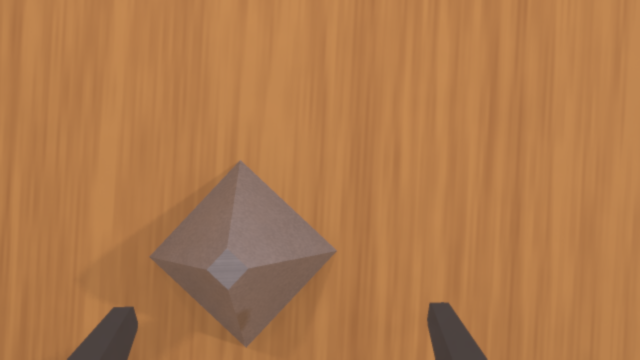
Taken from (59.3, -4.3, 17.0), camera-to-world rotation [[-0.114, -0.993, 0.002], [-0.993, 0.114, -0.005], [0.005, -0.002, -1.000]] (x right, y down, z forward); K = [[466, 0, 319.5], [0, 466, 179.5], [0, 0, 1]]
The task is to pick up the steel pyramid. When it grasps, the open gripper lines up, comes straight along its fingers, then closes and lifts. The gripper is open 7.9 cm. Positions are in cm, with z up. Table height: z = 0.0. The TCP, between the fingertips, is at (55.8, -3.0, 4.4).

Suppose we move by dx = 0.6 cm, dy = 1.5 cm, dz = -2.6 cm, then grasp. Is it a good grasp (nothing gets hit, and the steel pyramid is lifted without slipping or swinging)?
No.

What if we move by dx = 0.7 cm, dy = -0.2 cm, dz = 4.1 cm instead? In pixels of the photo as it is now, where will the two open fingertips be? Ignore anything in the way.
(53, 341) and (485, 335)

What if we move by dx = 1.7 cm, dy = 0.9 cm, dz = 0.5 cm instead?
(88, 259) and (392, 255)
